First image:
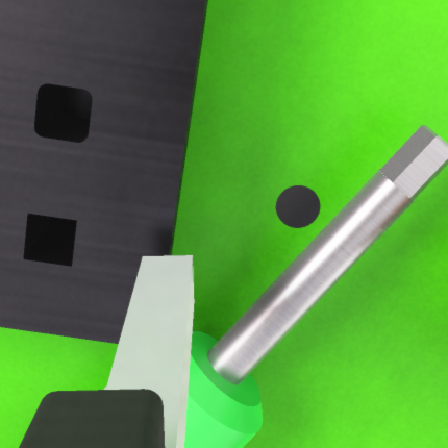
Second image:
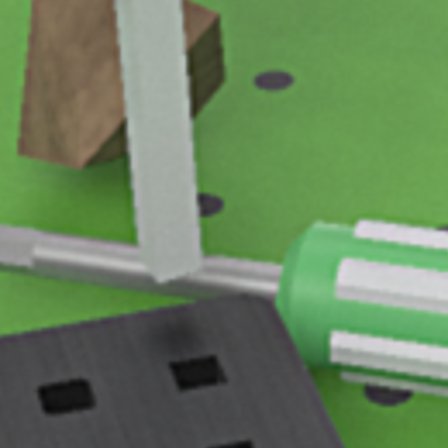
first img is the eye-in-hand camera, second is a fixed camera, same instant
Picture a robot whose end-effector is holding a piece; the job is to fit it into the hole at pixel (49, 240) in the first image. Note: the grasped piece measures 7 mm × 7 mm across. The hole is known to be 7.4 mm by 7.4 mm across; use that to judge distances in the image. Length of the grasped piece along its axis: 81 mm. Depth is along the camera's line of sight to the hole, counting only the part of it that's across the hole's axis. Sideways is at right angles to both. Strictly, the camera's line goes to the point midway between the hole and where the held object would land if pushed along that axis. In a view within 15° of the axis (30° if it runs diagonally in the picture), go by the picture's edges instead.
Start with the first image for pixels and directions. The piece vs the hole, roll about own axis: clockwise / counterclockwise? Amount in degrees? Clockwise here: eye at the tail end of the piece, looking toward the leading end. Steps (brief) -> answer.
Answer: Across its leading end, its midline runs from (147, 278) to (190, 277)
Matched to the hole, that would run from (147, 275) to (189, 281)
So it's rolled about 10° counterclockwise
=> Counterclockwise, 10°

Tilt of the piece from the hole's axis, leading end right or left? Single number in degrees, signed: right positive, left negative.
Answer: 0

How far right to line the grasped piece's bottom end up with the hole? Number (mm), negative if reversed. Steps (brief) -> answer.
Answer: Leading end at (168, 278), hole at (49, 240)
Gap along the axis ≈ 6.3 mm
Pushed straight in, it lands at (171, 262)
Its miss has a component of 121.0 px right
Scale that way ≈ 6.72 px/mm
Offset = 121.0 / 6.72 = 18.0 mm
=> -18.0

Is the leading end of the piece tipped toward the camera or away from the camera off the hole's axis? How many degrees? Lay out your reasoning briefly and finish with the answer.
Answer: Leading end at (168, 278)
30 mm back along its center line: (151, 382)
If it were straight, that would be at (147, 386)
The difference has a component of 5.6 px toward the camera
At about 8.74 px/mm, that's 5.6 / 8.74 = 0.6 mm
Its tail end leans asin(0.6 / 30) = 1° that way, so its leading end points away from the camera
=> Away, 1°

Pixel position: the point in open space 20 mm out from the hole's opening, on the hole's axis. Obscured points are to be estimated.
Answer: (14, 293)

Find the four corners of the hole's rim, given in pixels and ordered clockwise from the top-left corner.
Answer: (27, 213), (77, 220), (71, 266), (23, 259)

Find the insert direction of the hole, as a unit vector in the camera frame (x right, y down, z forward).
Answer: [0.01, -0.24, 0.97]

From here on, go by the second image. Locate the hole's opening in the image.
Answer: (197, 373)

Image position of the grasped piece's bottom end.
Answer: (171, 267)

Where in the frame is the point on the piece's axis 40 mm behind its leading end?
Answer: (150, 29)

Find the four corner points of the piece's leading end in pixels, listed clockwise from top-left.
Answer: (144, 263), (182, 252), (198, 272), (160, 283)

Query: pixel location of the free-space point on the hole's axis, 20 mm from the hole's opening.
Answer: (191, 257)

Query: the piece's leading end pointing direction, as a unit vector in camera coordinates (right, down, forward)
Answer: [0.08, 0.82, 0.56]

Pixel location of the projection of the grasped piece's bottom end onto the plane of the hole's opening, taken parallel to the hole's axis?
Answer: (173, 302)

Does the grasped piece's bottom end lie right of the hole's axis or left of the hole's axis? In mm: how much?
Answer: Left, 2.9 mm

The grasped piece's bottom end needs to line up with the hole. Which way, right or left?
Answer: Right
